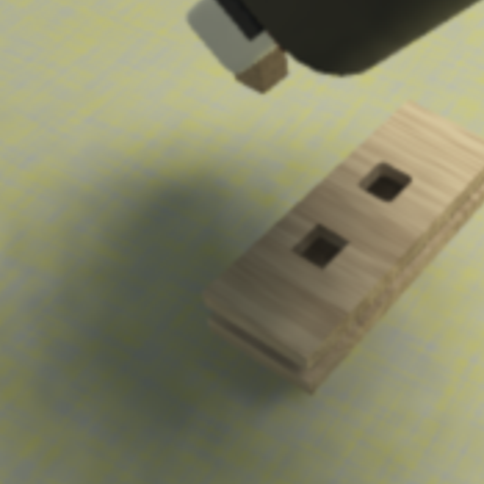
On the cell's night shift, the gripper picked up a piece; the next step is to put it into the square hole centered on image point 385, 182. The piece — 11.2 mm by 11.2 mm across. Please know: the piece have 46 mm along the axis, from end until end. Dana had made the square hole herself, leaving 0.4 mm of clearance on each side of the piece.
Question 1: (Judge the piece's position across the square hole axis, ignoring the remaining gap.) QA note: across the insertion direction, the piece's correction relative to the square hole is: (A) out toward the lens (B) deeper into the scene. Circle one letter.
A
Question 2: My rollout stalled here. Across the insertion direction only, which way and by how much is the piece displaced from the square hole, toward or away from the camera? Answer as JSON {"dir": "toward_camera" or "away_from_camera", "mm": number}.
{"dir": "away_from_camera", "mm": 22.6}
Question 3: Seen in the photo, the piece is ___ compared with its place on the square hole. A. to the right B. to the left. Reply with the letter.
B
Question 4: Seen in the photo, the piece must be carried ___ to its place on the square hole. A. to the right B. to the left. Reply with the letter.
A
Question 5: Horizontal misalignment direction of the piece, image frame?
left
